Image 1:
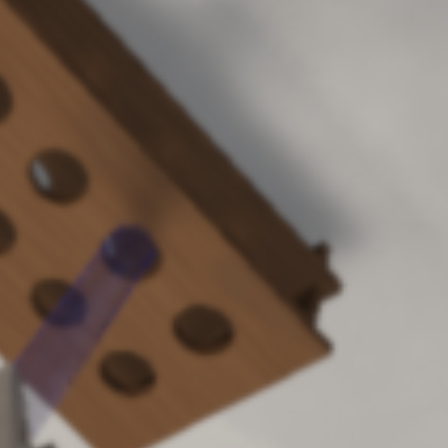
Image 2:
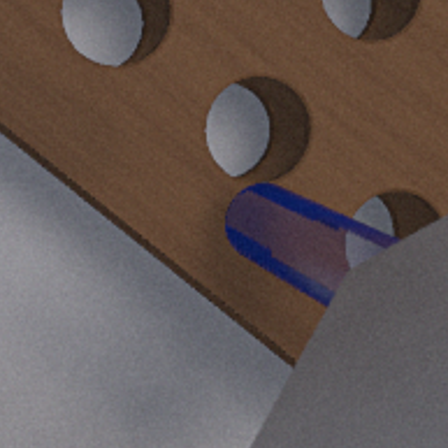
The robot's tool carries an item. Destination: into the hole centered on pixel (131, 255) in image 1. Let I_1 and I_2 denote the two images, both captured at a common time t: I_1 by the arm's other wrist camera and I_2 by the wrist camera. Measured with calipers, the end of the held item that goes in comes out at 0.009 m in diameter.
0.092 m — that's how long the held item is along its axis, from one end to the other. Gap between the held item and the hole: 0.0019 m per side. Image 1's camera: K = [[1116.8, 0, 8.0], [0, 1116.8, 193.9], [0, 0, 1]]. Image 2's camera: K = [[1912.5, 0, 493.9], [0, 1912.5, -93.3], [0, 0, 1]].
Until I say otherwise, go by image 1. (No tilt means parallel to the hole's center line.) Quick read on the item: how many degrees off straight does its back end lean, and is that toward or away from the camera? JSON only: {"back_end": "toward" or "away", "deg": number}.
{"back_end": "toward", "deg": 5}
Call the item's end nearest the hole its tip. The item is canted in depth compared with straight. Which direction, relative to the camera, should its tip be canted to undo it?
Toward the camera
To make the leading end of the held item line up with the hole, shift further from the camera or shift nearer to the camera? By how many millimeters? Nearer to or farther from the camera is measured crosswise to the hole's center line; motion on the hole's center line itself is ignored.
10.6 mm further
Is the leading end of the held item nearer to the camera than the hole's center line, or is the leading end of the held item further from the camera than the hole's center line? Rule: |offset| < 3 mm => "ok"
Nearer
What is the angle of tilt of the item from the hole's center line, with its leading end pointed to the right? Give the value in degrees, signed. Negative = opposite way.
5
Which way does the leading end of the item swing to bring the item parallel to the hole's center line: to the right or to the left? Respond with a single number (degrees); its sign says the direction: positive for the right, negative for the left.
-5
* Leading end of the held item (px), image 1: (134, 242)
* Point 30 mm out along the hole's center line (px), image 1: (91, 343)
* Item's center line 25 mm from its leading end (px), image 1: (91, 304)
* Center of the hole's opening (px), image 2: (259, 129)
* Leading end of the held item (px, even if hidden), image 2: (260, 220)
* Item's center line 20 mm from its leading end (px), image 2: (310, 246)
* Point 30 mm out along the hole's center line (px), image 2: (312, 128)
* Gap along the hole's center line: 10.3 mm
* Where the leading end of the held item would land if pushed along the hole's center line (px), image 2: (244, 216)
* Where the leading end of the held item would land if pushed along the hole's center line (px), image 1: (146, 215)
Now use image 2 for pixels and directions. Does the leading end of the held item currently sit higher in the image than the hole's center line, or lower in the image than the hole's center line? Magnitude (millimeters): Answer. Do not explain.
10.5 mm lower
